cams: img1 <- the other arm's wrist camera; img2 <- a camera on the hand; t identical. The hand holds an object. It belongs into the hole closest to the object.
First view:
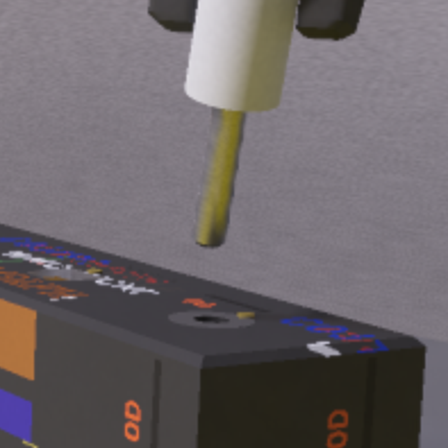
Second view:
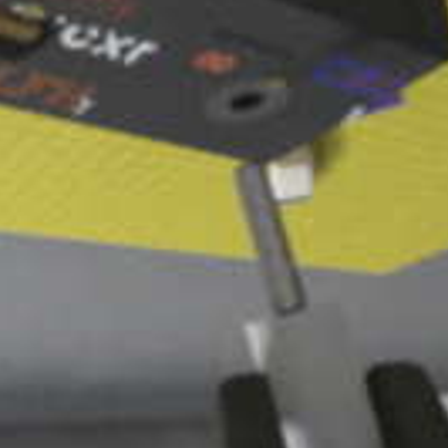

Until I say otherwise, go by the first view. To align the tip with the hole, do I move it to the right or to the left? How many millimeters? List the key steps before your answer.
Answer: Tip at (207, 243), hole at (211, 319)
Gap along the axis ≈ 8.7 mm
Pushed straight in, it lands at (204, 317)
Its miss has a component of 7.6 px to the left
Scale that way ≈ 8.73 px/mm
Offset = 7.6 / 8.73 = 0.9 mm
So: Right, 0.9 mm
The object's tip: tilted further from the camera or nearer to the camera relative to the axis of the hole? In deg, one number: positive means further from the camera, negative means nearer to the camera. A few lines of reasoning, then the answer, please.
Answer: If it were straight, the object would be seen about 82° from end-on
It's seen about 68° from end-on
Its tail end leans 82 - 68 = 14° nearer to the camera, so its tip points further from the camera
So: 14
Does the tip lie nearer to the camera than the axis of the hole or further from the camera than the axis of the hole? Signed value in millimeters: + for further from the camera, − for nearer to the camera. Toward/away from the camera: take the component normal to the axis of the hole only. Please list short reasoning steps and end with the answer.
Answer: The first view: tip at (207, 243), hole at (211, 319)
The second view: tip at (247, 164), hole at (246, 101)
Let g be the gap along the axis, d the offset away from the first view's camera, and s the offset to the right in the first view
s ≈ -0.9 mm
In the first view it looks 8.8 mm out along the axis: 0.98 g + 0.18 d = 8.8
In the second view it looks 7.1 mm out along the axis: 0.88 g - 0.47 d - 0.05 s = 7.1
Solving: g = 8.7 mm, d = 1.3 mm
So: 1.3
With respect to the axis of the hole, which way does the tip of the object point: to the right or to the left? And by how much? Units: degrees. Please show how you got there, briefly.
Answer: Tip at (207, 243)
20 mm back along its center line: (235, 78)
If it were straight, that would be at (217, 69)
The difference has a component of 18.7 px to the right
At about 9.0 px/mm, that's 18.7 / 9.0 = 2.1 mm
Its tail end leans asin(2.1 / 20) = 6° that way, so its tip points to the left
So: Left, 6°
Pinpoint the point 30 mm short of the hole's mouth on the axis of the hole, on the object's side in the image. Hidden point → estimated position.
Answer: (225, 58)
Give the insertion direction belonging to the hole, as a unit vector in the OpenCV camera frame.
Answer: [-0.04, 0.99, 0.15]
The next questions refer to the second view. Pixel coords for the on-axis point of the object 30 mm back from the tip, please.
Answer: (322, 415)
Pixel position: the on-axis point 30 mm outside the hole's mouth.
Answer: (284, 342)
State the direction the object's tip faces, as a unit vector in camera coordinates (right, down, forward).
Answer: [-0.26, -0.96, 0.09]
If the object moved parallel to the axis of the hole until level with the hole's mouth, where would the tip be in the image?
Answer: (237, 98)
